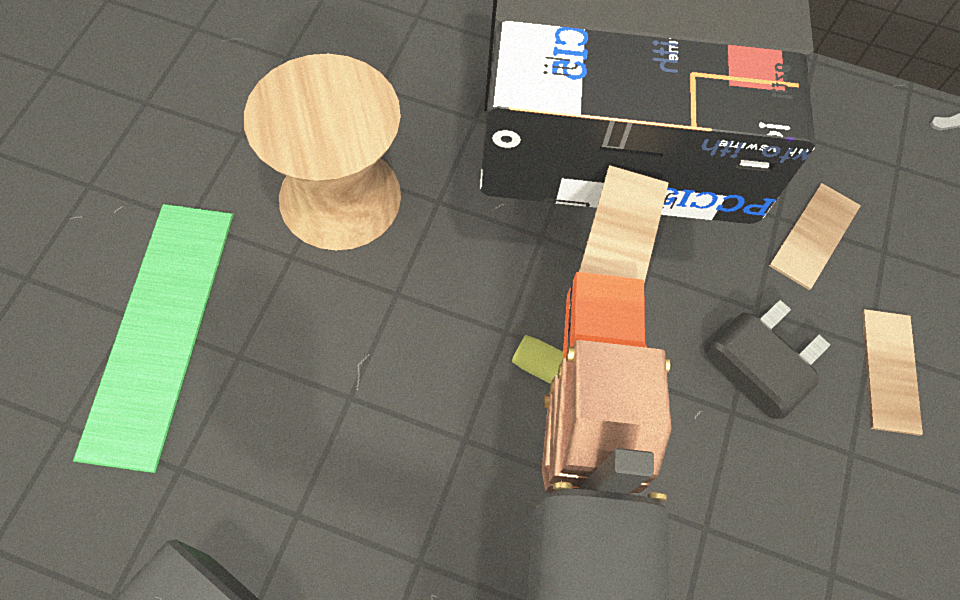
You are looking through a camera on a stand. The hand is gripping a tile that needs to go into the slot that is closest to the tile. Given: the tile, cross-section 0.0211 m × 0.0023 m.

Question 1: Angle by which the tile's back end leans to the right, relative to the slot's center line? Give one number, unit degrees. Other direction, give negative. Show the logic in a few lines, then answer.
Tip at (638, 175)
30 mm back along its center line: (619, 248)
If it were straight, that would be at (637, 251)
The difference has a component of 18.1 px to the left
At about 3.08 px/mm, that's 18.1 / 3.08 = 5.9 mm
Its back end leans asin(5.9 / 30) = 11° that way, so its tip points to the right
=> -11

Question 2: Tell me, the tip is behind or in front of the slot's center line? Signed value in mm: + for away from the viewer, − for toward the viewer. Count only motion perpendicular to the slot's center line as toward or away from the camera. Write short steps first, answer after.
Tip at (638, 175), slot at (631, 152)
Gap along the axis ≈ 4.5 mm
Pushed straight in, it lands at (638, 164)
Its miss has a component of 12.4 px away from the viewer
Scale that way ≈ 1.7 px/mm
Offset = 12.4 / 1.7 = 7.3 mm
=> +7.3

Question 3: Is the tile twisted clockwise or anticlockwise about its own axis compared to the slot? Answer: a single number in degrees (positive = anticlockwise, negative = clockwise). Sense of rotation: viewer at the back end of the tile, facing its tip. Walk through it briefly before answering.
Across its tip, its midline runs from (608, 166) to (667, 184)
Matched to the slot, that would run from (608, 167) to (667, 183)
So it's rolled about 1° clockwise
=> -1

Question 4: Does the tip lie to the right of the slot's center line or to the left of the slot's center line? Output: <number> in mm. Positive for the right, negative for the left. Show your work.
Tip at (638, 175), slot at (631, 152)
Gap along the axis ≈ 4.5 mm
Pushed straight in, it lands at (638, 164)
Its miss has a component of 7.5 px to the right
Scale that way ≈ 2.96 px/mm
Offset = 7.5 / 2.96 = 2.5 mm
=> +2.5
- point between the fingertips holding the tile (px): (604, 288)
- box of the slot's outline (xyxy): [598, 146, 663, 158]
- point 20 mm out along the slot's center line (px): (630, 202)
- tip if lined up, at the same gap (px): (630, 163)
